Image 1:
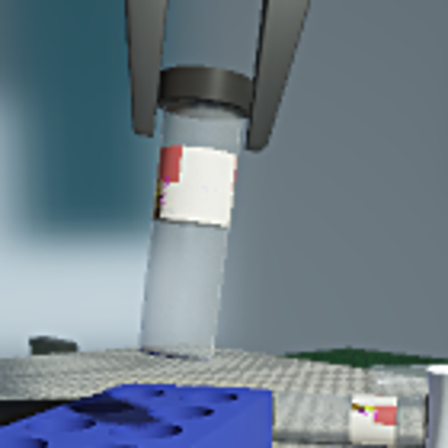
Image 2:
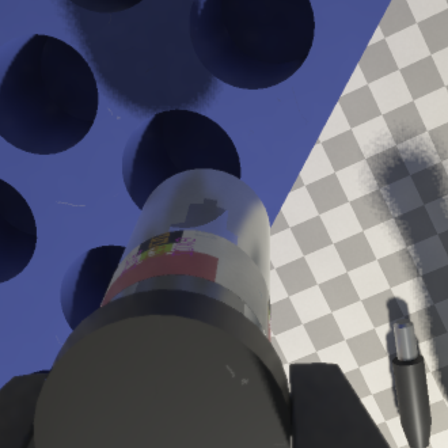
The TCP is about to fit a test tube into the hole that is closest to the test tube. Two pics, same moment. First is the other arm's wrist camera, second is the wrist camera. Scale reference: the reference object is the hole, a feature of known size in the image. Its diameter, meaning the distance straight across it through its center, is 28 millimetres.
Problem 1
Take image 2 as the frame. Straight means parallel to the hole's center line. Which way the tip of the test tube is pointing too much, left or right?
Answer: It points too much to the left.
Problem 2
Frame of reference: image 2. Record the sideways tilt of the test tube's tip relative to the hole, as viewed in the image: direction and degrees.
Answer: Left, 8°
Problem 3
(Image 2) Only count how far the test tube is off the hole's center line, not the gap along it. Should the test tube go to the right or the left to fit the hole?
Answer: It should go to the left.
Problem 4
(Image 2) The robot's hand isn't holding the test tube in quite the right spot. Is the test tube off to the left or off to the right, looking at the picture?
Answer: It's off to the right.
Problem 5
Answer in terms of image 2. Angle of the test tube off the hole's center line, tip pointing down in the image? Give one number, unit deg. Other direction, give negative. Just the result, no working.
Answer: 1
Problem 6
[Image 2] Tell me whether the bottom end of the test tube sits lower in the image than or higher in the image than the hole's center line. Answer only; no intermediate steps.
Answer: lower
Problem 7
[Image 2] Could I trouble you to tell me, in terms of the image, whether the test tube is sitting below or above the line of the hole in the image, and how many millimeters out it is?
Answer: Below, 6.0 mm
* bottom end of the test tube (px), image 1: (175, 355)
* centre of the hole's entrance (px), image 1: (145, 430)
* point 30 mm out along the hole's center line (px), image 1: (143, 351)
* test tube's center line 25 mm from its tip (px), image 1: (183, 285)
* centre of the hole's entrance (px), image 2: (180, 169)
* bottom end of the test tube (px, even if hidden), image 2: (204, 231)
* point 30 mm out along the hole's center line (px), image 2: (150, 202)
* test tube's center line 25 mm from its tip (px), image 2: (196, 268)
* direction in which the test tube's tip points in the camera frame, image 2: [0.02, -0.27, 0.96]
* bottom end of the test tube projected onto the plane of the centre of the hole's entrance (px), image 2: (228, 196)
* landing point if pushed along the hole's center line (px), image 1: (176, 433)
